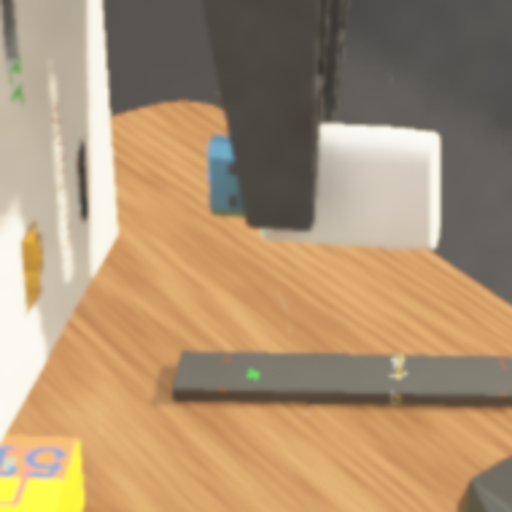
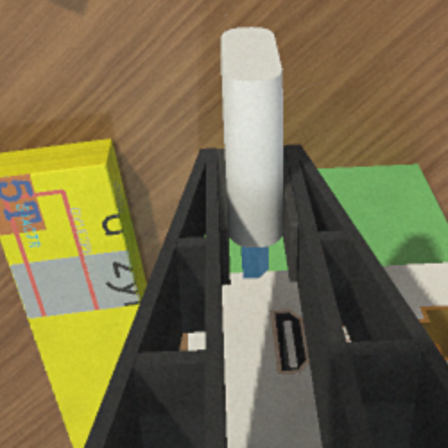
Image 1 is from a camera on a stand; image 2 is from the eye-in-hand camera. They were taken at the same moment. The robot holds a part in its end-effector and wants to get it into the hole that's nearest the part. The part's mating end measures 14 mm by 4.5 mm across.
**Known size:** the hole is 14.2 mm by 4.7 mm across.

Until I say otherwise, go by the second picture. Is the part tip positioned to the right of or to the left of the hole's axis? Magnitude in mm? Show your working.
Tip at (253, 251), hole at (290, 340)
Gap along the axis ≈ 20.8 mm
Pushed straight in, it lands at (255, 338)
Its miss has a component of 34.8 px to the left
Scale that way ≈ 5.32 px/mm
Offset = 34.8 / 5.32 = 6.5 mm
=> 6.5 mm left

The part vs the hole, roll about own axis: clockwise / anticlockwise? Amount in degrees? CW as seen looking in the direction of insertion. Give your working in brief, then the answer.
Across its tip, its midline runs from (241, 252) to (266, 251)
Matched to the hole, that would run from (241, 252) to (266, 251)
So it's rolled about 0°
=> 0 degrees
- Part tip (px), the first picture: (211, 177)
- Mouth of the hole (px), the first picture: (82, 182)
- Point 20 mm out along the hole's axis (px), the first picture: (197, 190)
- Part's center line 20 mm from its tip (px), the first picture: (326, 185)
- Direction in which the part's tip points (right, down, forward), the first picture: [-0.97, -0.07, 0.24]
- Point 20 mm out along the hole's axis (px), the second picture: (291, 256)
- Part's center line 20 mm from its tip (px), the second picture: (252, 155)
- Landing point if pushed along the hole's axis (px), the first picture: (93, 170)

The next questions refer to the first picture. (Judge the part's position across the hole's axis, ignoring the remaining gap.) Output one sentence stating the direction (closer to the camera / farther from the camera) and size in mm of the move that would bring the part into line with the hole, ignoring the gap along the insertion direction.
Move it 6.1 mm closer to the camera.

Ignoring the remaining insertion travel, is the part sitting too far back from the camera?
Yes.

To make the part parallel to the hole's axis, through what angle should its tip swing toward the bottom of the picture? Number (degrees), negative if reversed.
0
